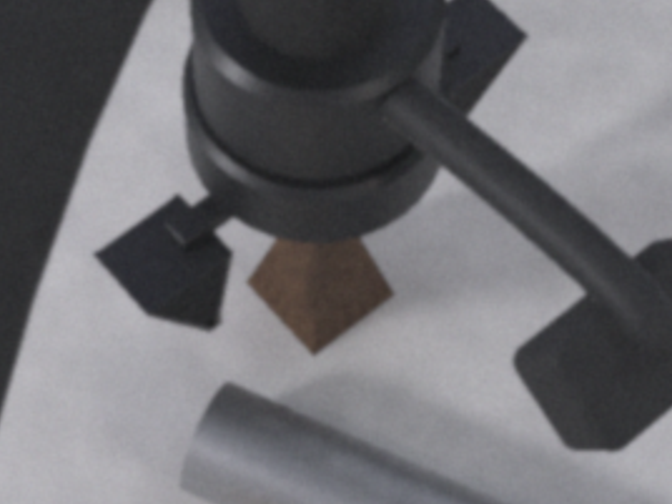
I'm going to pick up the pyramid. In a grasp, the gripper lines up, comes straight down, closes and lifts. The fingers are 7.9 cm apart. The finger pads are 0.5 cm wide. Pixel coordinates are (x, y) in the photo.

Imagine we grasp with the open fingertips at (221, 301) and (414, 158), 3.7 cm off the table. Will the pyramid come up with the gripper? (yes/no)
yes
